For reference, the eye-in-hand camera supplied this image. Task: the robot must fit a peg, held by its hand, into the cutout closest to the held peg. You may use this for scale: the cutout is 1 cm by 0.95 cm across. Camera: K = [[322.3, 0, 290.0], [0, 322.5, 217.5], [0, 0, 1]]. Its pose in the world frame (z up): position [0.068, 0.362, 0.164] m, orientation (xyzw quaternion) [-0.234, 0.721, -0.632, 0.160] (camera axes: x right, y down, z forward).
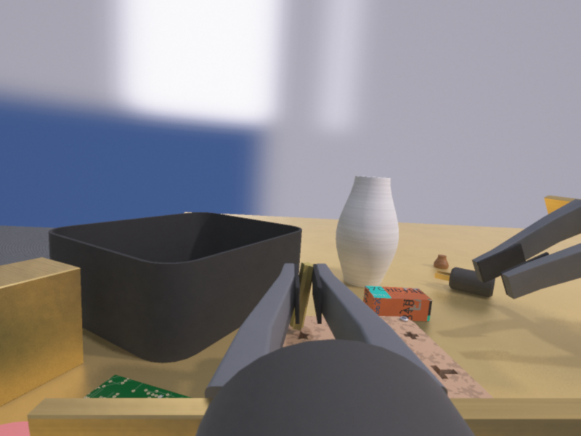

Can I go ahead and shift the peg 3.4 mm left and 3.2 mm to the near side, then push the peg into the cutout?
No. That move goes the wrong way. Tilt the peg's rear end 6 degrees left, pivoting on its tip. Roll it 7 degrees counterclockwise, as seen from its rear end. Shift the peg 3.4 mm right and 3.2 mm to the near side. Then push it straight in.

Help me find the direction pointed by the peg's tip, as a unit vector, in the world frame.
[0.09, 0.06, -0.99]

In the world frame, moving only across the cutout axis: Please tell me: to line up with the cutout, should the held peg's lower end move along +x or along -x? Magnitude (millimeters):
-x, 4.5 mm

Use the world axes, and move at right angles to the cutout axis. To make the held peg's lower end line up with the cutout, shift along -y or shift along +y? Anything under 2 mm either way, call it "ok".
ok

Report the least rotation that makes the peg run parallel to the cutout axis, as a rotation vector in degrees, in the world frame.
[-3, 5, 0]

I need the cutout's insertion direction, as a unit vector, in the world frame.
[0.00, 0.00, -1.00]
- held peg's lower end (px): [296, 327]
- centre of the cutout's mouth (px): [301, 335]
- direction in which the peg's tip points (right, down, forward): [-0.17, 0.97, 0.15]
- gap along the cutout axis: 2.9 mm
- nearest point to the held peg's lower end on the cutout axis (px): [302, 330]
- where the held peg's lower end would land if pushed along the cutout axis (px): [296, 332]
